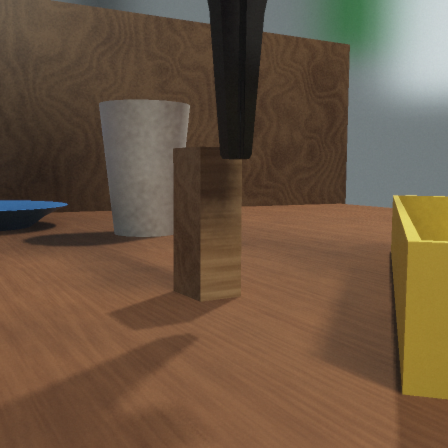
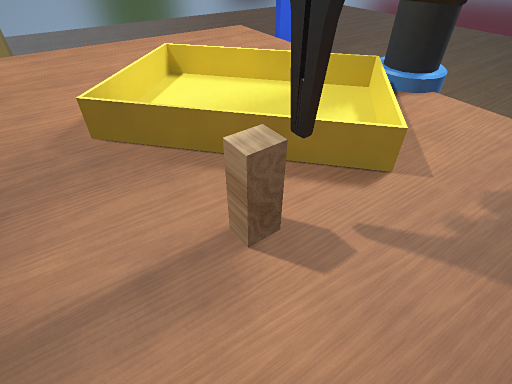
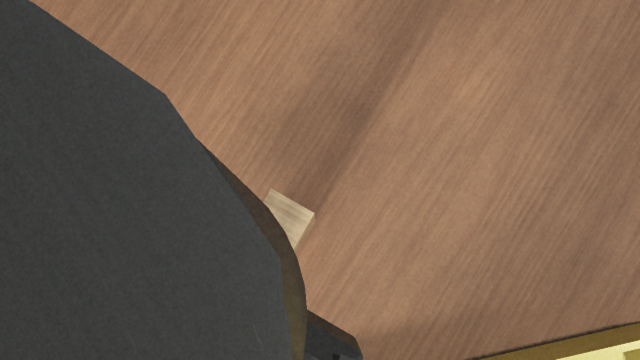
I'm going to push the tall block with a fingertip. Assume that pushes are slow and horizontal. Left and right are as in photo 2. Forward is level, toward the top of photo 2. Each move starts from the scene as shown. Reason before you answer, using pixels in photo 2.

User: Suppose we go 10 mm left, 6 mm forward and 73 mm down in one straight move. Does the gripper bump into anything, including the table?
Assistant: Path of the gripper's tip: (300, 133) to (276, 218)
Height above the table: 61 mm to -11 mm
After 63 mm, a finger hits the table at (282, 206).
Answer: Yes

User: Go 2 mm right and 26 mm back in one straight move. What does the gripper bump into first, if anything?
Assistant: Path of the gripper's tip: (300, 133) to (311, 160)
Height above the table: 61 mm to 61 mm
Nothing is in the way.
Answer: Nothing
